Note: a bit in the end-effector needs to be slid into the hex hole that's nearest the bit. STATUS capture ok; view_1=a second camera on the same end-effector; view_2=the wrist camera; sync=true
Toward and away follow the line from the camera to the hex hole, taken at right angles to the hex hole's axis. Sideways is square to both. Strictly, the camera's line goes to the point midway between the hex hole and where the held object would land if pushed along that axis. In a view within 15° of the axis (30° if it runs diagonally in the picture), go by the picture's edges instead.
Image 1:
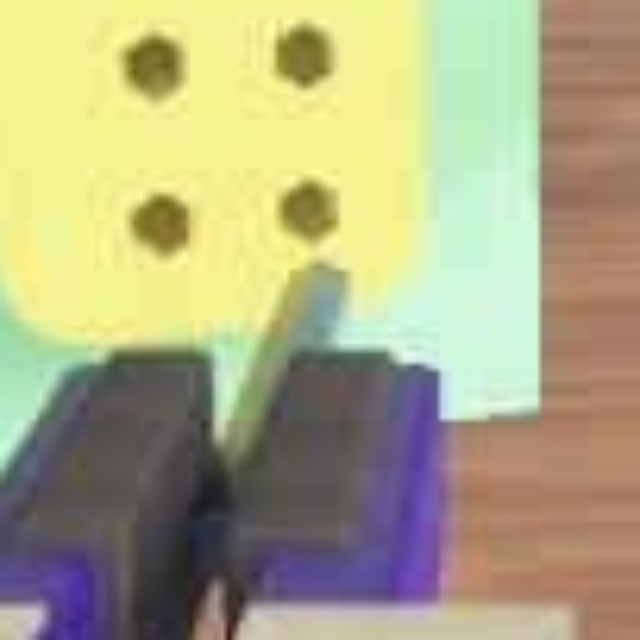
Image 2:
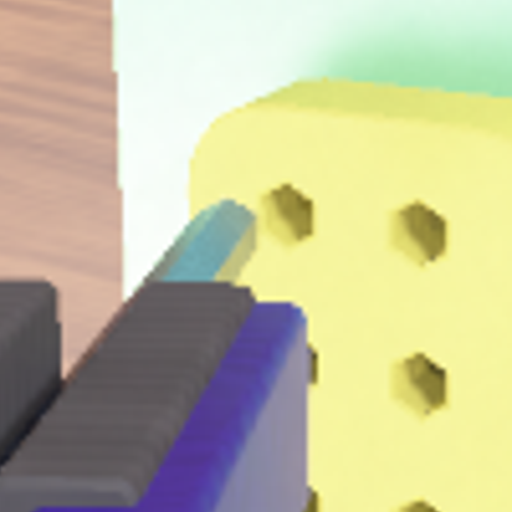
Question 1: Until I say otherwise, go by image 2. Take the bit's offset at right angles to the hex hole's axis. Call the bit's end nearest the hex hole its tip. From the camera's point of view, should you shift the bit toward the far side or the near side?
The far side

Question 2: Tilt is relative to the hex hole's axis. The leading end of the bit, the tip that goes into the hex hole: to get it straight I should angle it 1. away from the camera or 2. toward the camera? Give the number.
2

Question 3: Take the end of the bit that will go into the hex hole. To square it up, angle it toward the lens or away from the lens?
Toward the lens

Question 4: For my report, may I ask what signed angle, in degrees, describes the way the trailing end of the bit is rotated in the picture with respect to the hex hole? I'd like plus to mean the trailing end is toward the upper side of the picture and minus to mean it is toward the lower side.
-9°

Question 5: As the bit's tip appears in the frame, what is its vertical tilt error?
Tip tilted up

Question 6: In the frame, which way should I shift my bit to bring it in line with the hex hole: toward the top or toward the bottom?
bottom

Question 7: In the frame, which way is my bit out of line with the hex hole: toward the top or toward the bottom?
top

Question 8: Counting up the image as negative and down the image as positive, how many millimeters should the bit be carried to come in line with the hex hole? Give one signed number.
+1.8 mm
